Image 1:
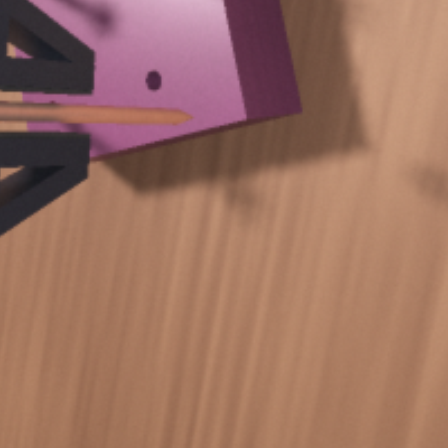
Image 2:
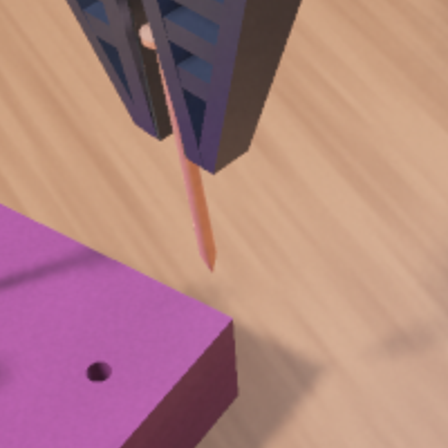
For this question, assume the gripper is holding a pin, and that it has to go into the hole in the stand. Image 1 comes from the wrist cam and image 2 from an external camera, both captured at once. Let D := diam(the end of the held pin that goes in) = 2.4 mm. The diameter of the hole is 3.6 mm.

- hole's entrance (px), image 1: [153, 80]
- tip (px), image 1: [193, 117]
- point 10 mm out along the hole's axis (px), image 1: [112, 82]
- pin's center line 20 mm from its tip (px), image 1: [92, 114]
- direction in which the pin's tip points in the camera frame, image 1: [0.60, 0.09, 0.80]
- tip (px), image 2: [212, 271]
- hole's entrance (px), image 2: [98, 371]
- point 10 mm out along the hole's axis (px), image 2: [91, 322]
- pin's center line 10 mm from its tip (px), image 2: [201, 218]
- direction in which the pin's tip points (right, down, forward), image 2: [0.12, 0.81, 0.57]
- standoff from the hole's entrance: 11 mm
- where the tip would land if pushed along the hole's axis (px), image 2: [216, 323]
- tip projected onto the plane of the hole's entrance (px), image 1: [234, 112]
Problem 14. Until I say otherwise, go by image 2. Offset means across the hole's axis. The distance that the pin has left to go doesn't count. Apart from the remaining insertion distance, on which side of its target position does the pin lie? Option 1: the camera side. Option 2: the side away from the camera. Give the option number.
2
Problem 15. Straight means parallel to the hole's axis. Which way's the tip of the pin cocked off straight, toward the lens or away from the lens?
Toward
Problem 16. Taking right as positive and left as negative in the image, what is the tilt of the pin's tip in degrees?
5°
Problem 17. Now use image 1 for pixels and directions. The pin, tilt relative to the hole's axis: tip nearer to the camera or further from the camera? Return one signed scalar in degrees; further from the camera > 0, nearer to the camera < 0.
-2
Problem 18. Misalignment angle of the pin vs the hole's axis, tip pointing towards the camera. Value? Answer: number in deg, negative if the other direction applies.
2
